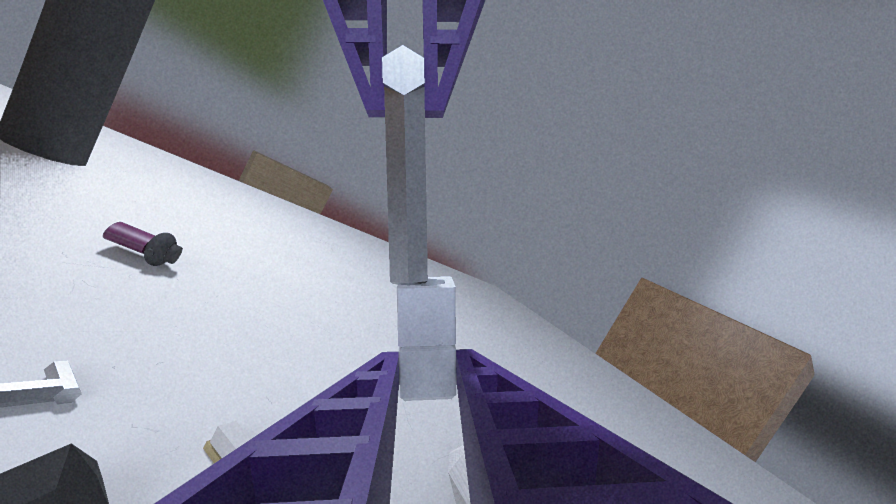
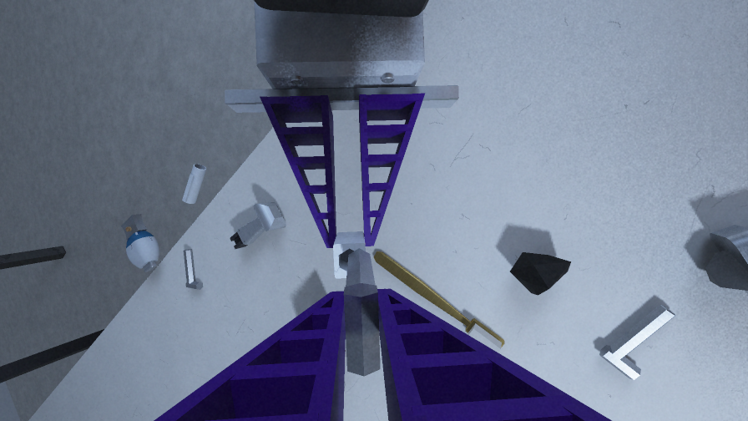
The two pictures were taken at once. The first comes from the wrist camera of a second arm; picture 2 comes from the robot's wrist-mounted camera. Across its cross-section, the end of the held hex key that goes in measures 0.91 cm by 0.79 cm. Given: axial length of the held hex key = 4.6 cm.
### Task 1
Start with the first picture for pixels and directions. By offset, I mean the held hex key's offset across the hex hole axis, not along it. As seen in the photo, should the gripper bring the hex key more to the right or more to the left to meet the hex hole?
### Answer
It should bring it more to the right.
